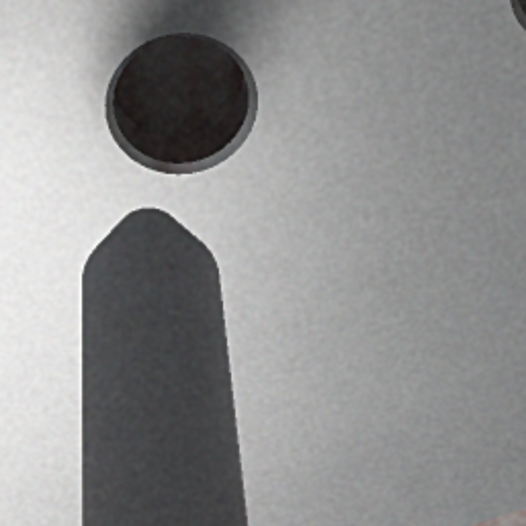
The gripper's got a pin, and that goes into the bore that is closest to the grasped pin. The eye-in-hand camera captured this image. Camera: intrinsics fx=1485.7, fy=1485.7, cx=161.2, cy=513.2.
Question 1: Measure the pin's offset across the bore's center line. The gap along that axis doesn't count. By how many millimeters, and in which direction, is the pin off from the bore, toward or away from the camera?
8 mm away from the camera
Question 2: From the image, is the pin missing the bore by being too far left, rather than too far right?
Yes
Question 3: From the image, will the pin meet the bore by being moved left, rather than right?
No
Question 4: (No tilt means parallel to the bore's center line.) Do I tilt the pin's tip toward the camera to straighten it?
No.
